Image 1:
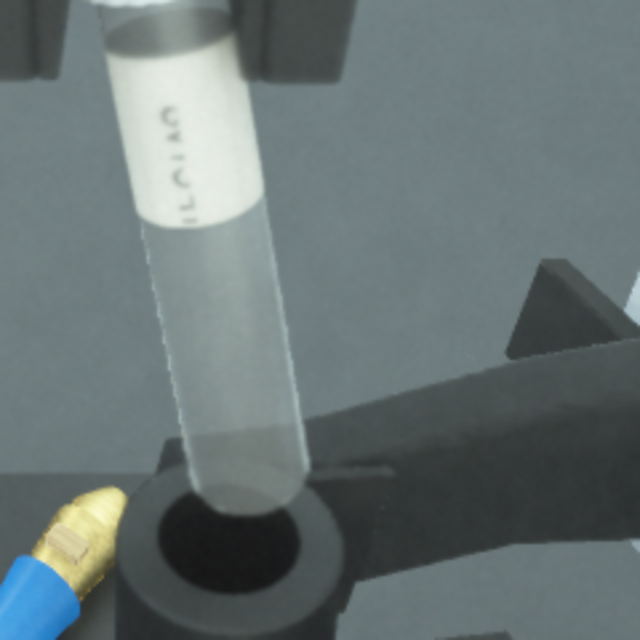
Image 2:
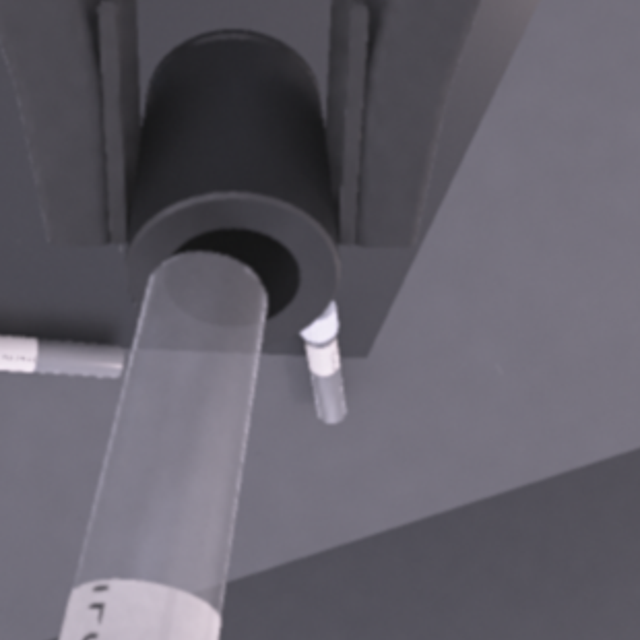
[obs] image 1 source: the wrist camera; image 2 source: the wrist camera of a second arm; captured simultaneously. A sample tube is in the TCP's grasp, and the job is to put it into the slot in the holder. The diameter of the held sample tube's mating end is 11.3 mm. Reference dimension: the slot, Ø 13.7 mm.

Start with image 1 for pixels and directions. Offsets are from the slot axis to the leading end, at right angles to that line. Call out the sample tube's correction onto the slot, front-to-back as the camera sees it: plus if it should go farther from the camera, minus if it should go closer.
-3.4 mm

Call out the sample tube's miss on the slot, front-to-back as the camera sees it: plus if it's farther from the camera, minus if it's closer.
+3.4 mm

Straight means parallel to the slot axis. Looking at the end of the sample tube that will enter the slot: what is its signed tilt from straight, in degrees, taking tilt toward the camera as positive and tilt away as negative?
3°

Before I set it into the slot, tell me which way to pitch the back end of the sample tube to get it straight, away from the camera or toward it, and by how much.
Toward the camera by 3°

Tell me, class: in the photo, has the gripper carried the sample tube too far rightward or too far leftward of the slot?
It has carried it too far rightward.

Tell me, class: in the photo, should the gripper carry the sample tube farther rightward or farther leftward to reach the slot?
It should carry it farther leftward.

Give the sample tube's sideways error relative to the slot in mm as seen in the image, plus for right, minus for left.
+1.9 mm

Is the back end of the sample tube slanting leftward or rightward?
It slants leftward.

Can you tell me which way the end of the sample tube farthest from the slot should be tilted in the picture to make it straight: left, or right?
Right
